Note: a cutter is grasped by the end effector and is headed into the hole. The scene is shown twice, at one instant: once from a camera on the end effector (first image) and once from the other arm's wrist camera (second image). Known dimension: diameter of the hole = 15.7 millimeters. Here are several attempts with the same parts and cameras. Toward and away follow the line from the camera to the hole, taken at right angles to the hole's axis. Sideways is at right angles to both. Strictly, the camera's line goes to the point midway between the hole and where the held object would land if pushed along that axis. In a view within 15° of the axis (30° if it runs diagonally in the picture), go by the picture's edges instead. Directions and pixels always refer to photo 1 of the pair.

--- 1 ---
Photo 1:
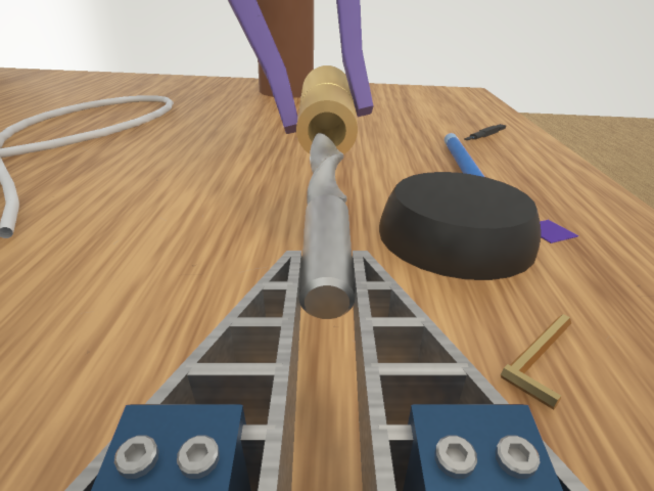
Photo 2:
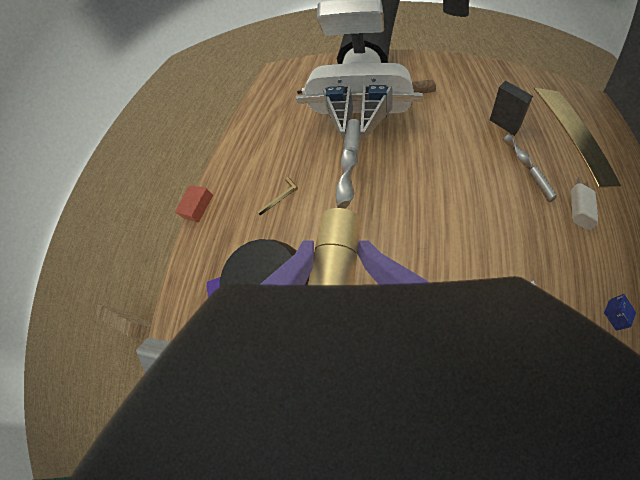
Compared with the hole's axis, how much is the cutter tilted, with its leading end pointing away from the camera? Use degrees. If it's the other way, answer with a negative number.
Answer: 0
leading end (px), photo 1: (326, 146)
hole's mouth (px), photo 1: (327, 131)
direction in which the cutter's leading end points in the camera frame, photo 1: [0.00, -0.57, 0.82]

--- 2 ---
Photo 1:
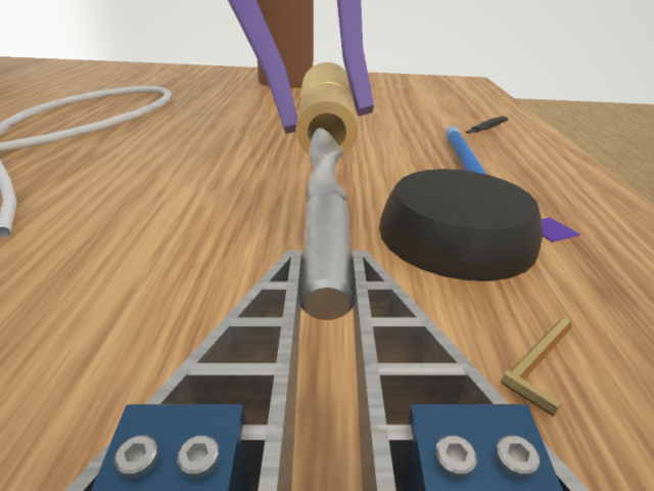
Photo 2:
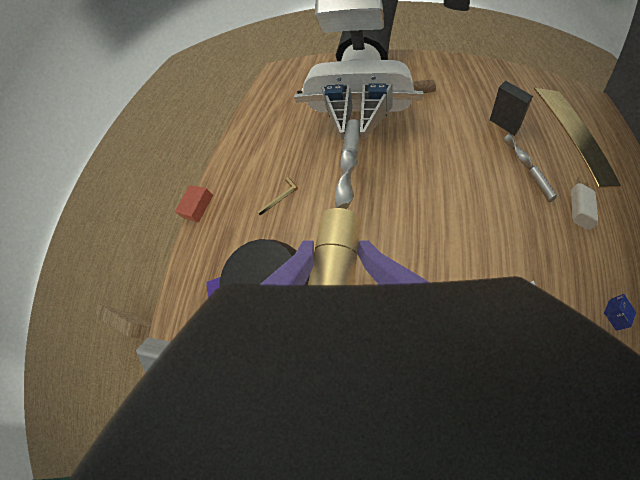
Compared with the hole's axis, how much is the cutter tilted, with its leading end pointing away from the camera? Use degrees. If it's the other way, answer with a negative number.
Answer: 0
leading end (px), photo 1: (327, 141)
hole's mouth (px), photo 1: (326, 132)
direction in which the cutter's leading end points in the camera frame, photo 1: [0.00, -0.60, 0.80]

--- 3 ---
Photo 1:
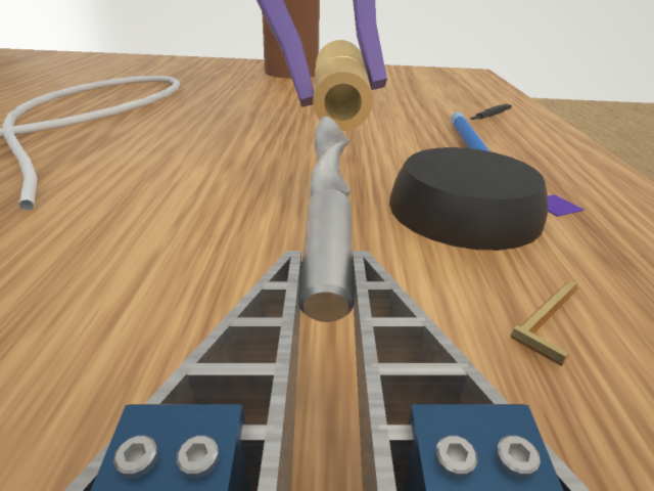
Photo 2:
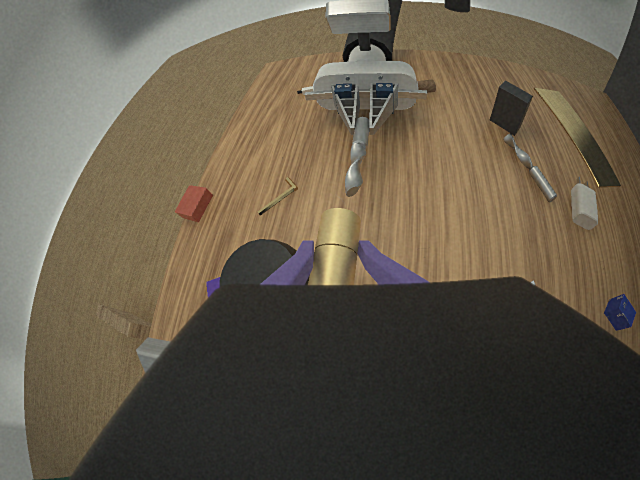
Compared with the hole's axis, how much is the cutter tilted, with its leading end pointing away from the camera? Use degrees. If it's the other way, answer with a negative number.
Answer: -4
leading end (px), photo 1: (332, 129)
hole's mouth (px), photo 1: (342, 102)
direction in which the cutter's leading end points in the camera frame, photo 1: [0.03, -0.65, 0.76]

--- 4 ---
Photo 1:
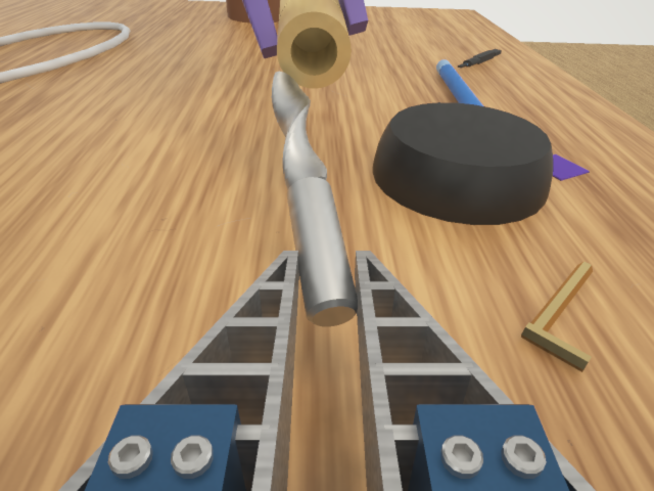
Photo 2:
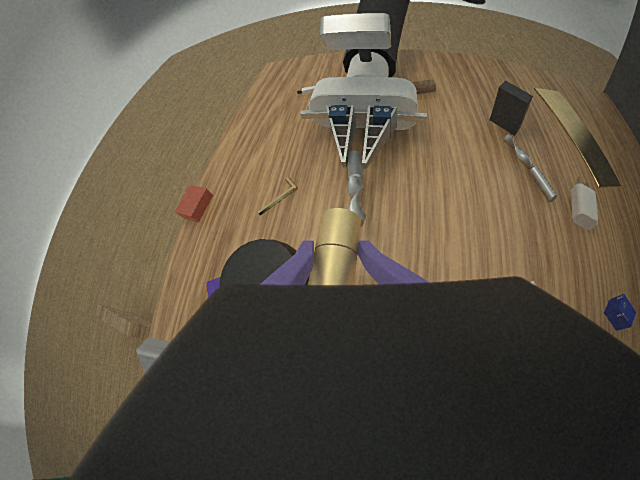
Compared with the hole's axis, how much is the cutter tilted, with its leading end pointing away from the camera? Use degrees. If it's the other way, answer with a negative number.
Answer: -13
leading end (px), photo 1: (287, 84)
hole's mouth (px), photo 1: (314, 52)
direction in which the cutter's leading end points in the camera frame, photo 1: [-0.17, -0.81, 0.56]

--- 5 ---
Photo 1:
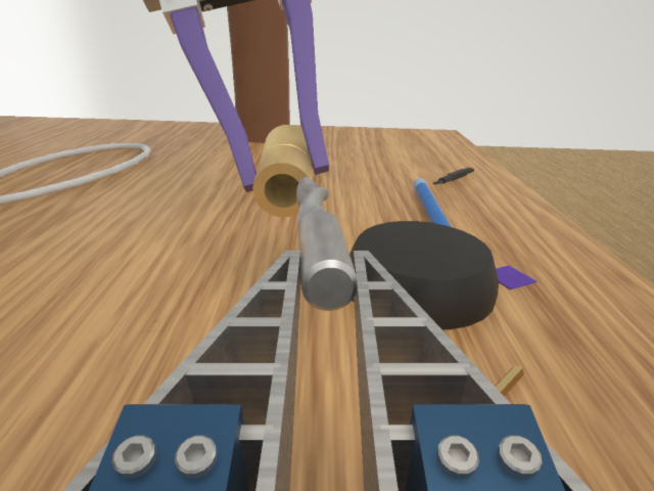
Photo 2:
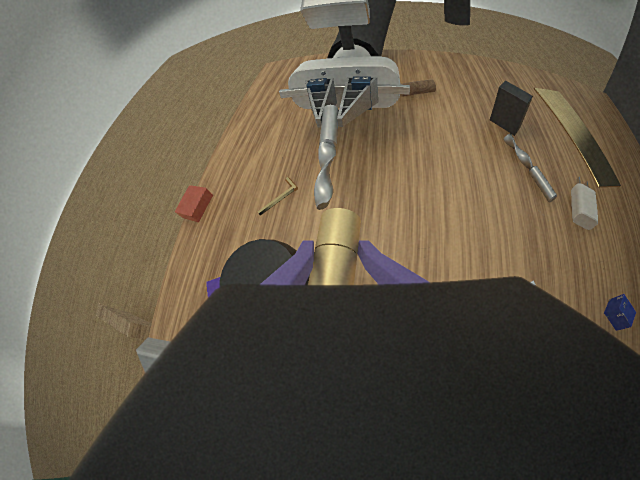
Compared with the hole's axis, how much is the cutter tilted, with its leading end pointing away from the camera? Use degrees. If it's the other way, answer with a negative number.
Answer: 10
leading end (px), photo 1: (311, 189)
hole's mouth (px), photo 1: (282, 191)
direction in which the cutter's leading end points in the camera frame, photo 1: [-0.08, -0.36, 0.93]

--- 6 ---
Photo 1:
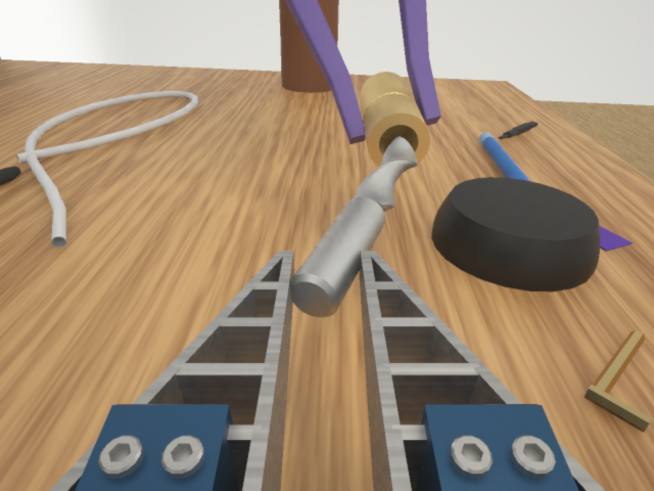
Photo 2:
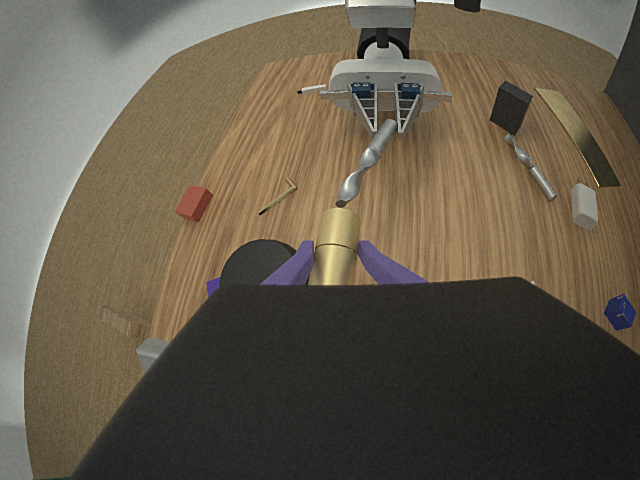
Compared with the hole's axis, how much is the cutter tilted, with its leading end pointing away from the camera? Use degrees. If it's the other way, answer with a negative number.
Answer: 10
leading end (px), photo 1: (405, 151)
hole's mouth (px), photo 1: (398, 143)
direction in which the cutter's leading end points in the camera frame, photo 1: [0.37, -0.54, 0.76]
